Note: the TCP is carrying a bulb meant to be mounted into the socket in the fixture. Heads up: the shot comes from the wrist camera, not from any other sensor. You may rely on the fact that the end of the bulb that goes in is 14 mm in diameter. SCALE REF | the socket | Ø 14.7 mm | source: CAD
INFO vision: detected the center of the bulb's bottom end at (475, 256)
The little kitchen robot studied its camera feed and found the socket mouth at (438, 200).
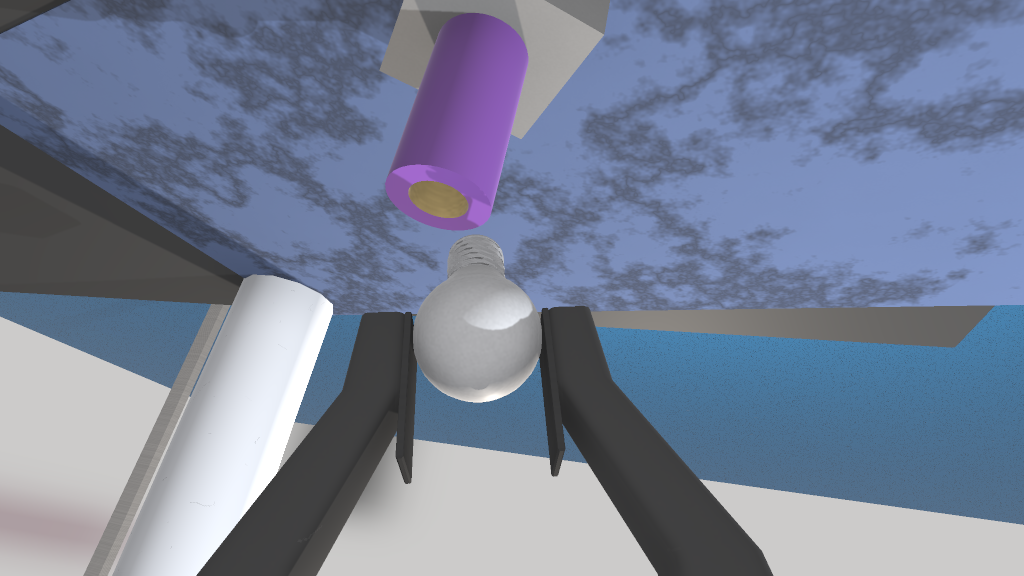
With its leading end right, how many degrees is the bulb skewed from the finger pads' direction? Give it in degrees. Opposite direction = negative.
0
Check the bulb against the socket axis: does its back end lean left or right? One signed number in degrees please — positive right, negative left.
7
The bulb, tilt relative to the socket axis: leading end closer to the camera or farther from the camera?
Farther
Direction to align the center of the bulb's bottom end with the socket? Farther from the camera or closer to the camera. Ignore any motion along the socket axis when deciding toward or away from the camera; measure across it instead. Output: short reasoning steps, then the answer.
Leading end at (475, 256), socket at (438, 200)
Gap along the axis ≈ 7.2 mm
Pushed straight in, it lands at (481, 232)
Its miss has a component of 19.1 px farther from the camera
Scale that way ≈ 2.14 px/mm
Offset = 19.1 / 2.14 = 8.9 mm
Answer: Closer
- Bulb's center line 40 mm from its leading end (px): (478, 369)
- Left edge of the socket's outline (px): (408, 191)
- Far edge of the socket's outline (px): (435, 215)
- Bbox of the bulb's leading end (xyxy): [448, 233, 502, 279]
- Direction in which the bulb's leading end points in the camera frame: [-0.07, -0.59, 0.81]
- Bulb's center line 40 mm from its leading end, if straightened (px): (435, 413)
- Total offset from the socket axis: 15.2 mm
